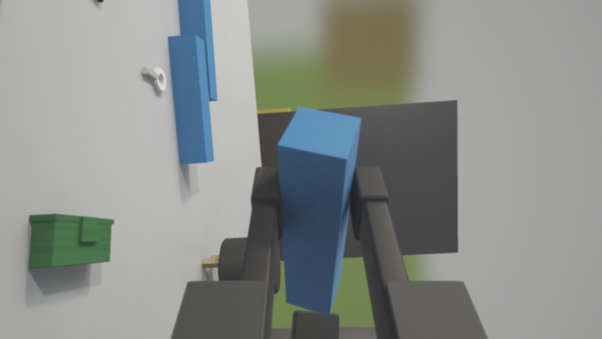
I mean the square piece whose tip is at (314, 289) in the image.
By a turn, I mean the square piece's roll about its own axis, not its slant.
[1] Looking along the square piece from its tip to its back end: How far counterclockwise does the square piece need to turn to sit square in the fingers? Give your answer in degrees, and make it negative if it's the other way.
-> -18
